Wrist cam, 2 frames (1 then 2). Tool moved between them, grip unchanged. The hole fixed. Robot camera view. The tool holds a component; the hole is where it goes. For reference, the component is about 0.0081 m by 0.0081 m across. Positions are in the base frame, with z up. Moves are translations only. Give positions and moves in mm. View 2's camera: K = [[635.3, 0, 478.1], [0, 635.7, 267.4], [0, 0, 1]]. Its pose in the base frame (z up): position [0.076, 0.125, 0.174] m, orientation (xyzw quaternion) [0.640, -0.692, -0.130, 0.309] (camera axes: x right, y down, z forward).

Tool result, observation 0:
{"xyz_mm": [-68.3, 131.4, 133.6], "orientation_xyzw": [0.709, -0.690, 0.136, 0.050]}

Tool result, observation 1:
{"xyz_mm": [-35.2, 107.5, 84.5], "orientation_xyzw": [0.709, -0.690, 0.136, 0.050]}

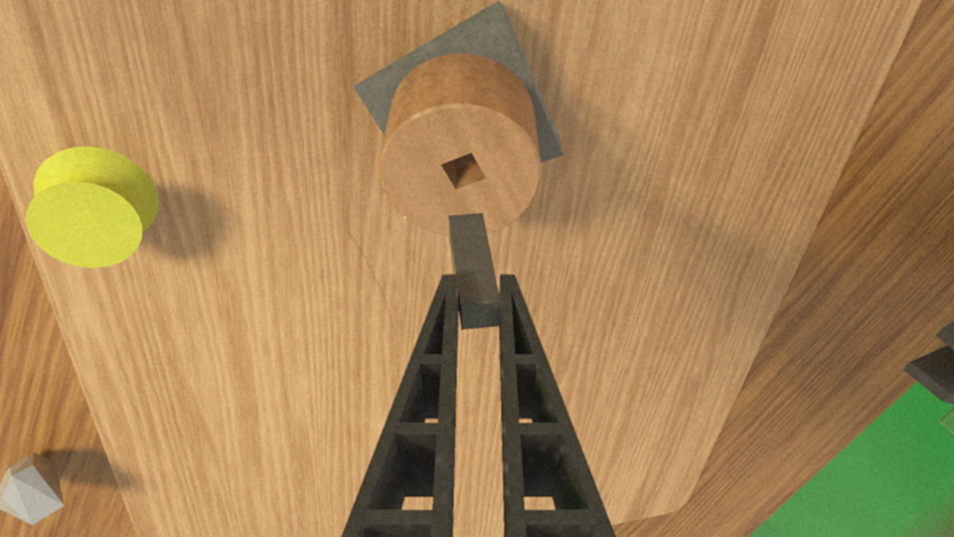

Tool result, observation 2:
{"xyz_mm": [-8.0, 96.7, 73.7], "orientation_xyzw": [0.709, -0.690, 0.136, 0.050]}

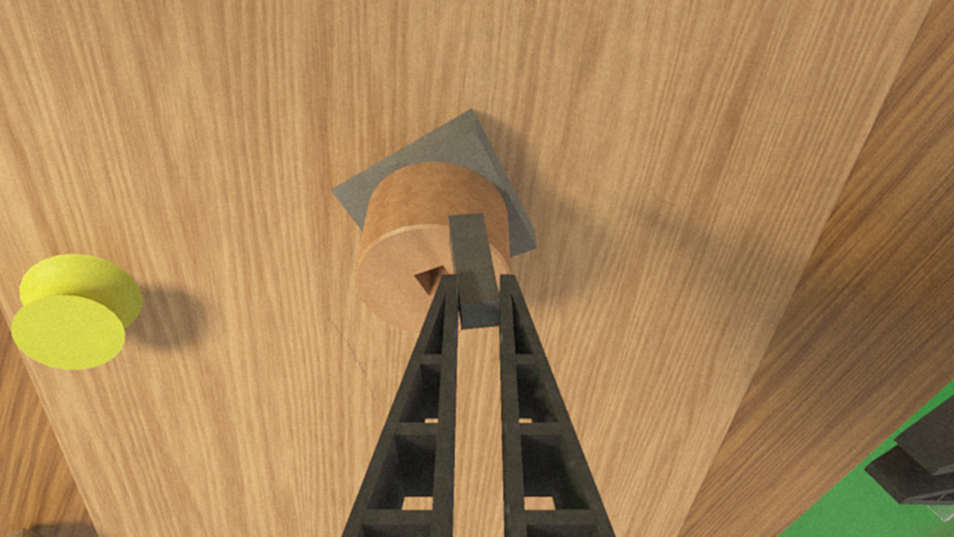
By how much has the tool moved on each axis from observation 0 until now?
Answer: [60.3, -34.7, -59.9]

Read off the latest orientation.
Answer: [0.709, -0.690, 0.136, 0.050]
